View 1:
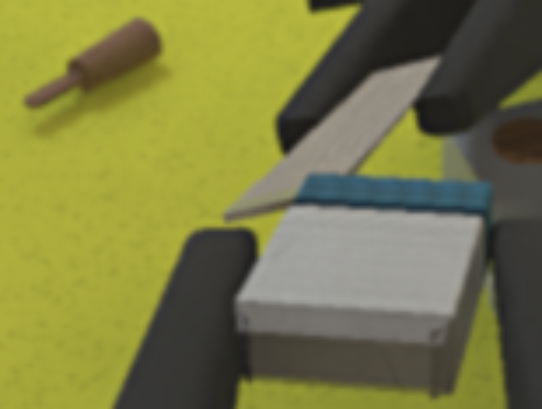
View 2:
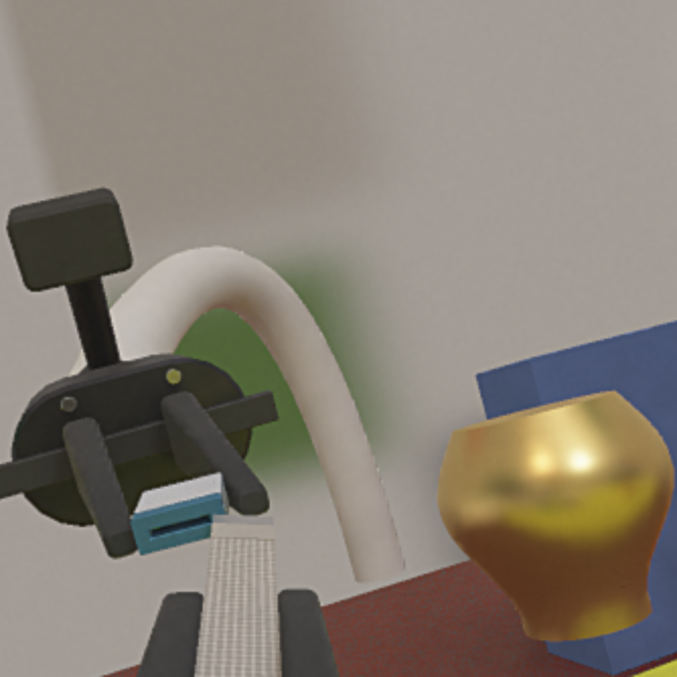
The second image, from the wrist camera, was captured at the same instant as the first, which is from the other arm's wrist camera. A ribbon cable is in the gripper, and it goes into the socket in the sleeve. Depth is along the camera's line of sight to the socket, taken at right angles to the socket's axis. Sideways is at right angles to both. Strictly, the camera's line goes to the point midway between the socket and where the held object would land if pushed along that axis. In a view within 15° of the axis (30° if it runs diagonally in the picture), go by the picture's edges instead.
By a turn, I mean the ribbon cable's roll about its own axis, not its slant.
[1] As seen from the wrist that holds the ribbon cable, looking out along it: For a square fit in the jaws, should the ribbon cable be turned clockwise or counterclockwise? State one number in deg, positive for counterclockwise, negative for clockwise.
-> 4
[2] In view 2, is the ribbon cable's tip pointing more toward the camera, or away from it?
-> Away
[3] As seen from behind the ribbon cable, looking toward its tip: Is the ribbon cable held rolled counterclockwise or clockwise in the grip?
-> Clockwise
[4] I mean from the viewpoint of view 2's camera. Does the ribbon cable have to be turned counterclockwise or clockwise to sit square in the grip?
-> Counterclockwise
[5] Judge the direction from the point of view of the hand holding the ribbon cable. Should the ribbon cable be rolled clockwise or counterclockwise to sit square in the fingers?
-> Counterclockwise
